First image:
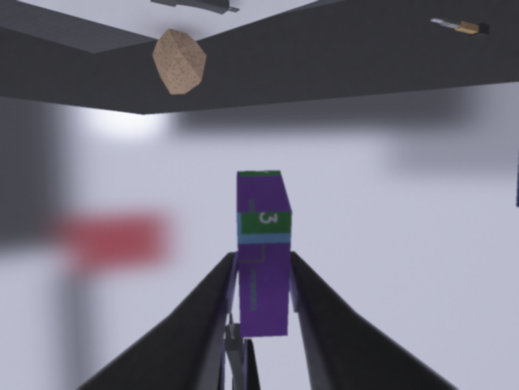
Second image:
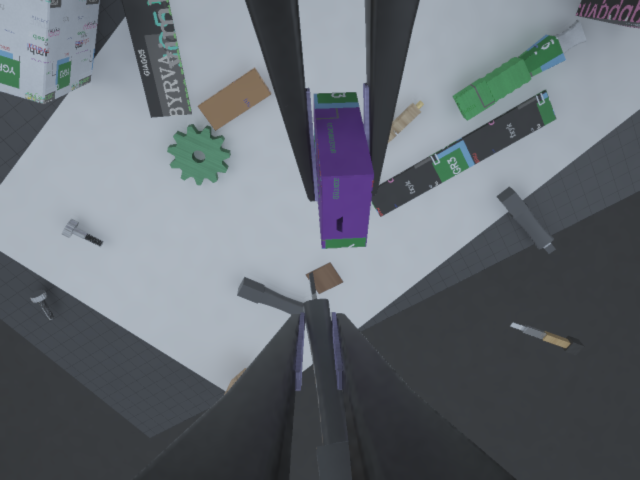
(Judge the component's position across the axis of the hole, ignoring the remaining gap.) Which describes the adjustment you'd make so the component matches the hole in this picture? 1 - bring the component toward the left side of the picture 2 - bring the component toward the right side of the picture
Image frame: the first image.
2

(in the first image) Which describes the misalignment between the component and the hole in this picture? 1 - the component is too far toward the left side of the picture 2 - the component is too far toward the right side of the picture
1

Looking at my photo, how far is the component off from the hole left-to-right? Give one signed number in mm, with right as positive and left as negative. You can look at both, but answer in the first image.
-11.1 mm

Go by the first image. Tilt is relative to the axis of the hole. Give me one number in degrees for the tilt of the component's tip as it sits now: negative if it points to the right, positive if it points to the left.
+5°

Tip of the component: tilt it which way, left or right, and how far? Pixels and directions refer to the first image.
5° to the right

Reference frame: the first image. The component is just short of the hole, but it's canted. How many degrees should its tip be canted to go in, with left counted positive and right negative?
-5°

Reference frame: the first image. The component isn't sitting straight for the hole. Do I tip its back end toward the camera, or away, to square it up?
Toward

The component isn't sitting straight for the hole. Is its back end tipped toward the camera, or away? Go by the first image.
Away

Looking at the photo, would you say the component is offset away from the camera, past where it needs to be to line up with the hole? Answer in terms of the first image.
Yes

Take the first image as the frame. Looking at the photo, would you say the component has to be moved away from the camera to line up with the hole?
No
